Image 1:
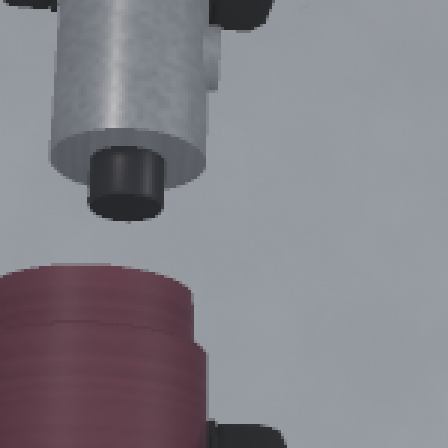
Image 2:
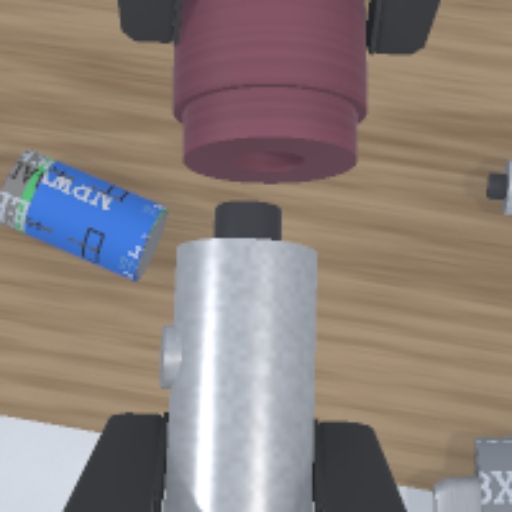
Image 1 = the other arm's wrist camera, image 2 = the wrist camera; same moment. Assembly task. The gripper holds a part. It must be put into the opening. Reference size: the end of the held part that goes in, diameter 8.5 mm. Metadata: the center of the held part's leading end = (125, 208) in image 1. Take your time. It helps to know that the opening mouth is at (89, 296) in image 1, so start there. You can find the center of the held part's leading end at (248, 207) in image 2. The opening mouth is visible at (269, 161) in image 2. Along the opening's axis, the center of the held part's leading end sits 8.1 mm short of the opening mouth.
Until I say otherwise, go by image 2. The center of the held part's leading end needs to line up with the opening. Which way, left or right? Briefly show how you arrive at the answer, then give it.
Tip at (248, 207), opening at (269, 161)
Gap along the axis ≈ 8.1 mm
Pushed straight in, it lands at (248, 146)
Its miss has a component of 21.0 px left
Scale that way ≈ 7.68 px/mm
Offset = 21.0 / 7.68 = 2.7 mm
So: Right

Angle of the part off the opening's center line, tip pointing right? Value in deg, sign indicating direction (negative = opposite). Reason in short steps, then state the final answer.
Tip at (248, 207)
30 mm back along its center line: (239, 452)
If it were straight, that would be at (247, 452)
The difference has a component of 7.7 px left
At about 8.36 px/mm, that's 7.7 / 8.36 = 0.9 mm
Its rear end leans asin(0.9 / 30) = 2° that way, so its tip points right
So: 2

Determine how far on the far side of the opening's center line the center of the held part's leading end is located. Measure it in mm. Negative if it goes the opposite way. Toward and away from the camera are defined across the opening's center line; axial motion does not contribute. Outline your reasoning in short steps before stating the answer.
Image 2: tip at (248, 207), opening at (269, 161)
Image 1: tip at (125, 208), opening at (89, 296)
Let g be the gap along the axis, d the offset away from image 2's camera, and s the offset to the right in image 2
s ≈ -2.7 mm
In image 2 it looks 5.8 mm out along the axis: 0.96 g + 0.27 d = 5.8
In image 1 it looks 9.7 mm out along the axis: 0.96 g - 0.29 d + 0.04 s = 9.7
Solving: g = 8.1 mm, d = -7.2 mm
So: -7.2
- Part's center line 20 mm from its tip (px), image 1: (132, 47)
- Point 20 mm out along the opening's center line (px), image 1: (93, 131)
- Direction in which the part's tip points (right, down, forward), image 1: [-0.06, 0.88, -0.47]
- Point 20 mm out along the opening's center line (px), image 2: (269, 311)
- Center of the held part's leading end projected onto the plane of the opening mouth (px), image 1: (124, 278)

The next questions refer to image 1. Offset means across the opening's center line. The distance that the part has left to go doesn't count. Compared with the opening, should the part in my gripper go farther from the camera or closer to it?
It should go farther from the camera.

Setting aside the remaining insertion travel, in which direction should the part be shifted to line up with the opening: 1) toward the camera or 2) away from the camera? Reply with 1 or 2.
2

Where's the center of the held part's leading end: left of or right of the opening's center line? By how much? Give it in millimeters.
Right, 3.8 mm

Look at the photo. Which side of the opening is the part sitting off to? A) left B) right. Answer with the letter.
B
